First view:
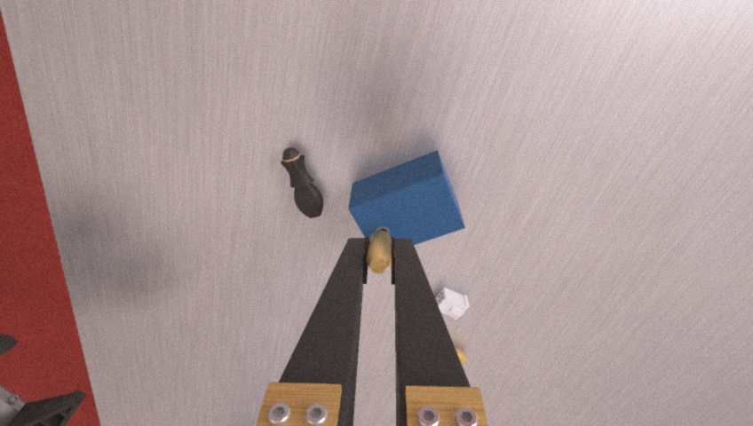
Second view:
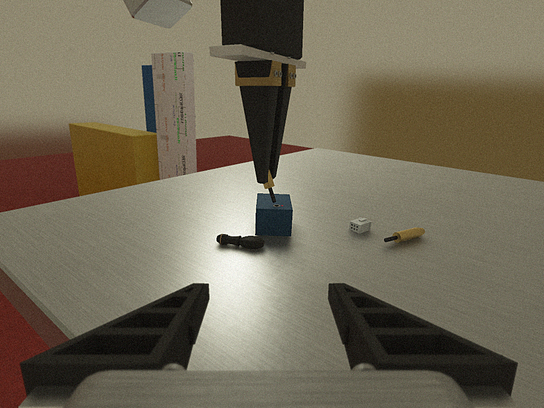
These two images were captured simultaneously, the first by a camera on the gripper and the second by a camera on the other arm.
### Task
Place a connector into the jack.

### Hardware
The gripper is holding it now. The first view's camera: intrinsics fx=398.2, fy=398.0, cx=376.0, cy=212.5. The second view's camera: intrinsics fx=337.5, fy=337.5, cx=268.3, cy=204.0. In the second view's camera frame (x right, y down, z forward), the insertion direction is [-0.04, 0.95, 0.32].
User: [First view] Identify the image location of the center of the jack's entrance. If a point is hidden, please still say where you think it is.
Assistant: (382, 231)
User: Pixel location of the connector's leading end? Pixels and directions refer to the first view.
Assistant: (381, 232)
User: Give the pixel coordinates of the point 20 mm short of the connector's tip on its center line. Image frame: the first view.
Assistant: (380, 244)
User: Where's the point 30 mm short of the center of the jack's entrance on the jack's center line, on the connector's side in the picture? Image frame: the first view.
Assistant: (382, 274)
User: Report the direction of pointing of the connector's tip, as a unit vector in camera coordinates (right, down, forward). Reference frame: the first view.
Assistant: [0.03, -0.20, 0.98]
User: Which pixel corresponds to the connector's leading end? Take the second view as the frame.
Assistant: (274, 202)
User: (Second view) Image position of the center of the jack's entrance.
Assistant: (276, 205)
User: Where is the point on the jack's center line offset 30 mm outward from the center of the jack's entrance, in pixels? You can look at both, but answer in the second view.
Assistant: (278, 172)
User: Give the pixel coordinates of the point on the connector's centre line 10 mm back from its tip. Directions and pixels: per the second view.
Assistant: (271, 191)
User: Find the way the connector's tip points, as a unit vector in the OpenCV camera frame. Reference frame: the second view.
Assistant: [0.31, 0.94, 0.17]
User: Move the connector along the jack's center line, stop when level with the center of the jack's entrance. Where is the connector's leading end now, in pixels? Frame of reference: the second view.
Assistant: (274, 205)
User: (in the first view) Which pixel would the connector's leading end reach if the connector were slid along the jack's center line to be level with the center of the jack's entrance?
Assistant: (381, 228)
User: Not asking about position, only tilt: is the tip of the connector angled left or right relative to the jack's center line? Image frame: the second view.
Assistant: Right
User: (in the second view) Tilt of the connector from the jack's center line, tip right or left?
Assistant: Right
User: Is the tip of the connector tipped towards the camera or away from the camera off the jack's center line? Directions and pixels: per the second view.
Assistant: Towards
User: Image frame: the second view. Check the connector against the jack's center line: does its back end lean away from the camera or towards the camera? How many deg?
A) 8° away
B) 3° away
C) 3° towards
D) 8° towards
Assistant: A
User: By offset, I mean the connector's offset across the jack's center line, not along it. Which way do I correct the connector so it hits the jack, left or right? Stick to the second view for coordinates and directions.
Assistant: right
